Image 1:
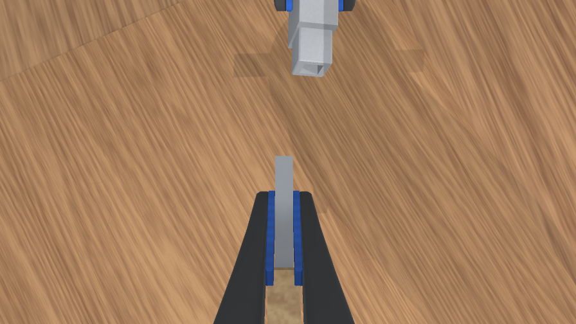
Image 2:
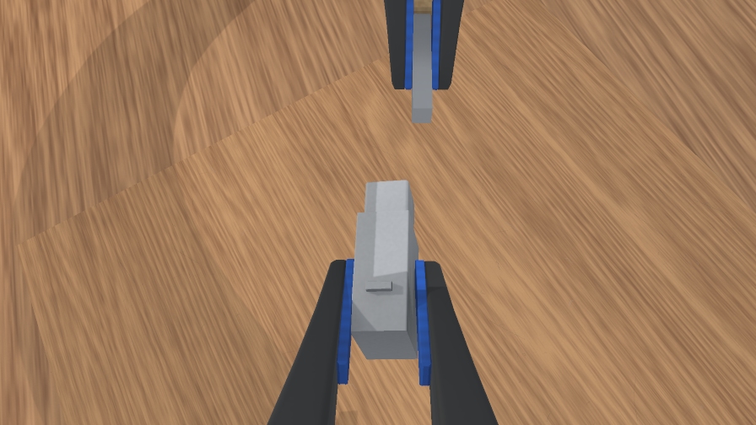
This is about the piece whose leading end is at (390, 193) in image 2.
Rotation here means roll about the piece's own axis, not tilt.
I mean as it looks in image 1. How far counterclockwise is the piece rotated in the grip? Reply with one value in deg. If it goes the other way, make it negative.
-10

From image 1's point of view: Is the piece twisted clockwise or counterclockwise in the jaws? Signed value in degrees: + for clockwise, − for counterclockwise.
10
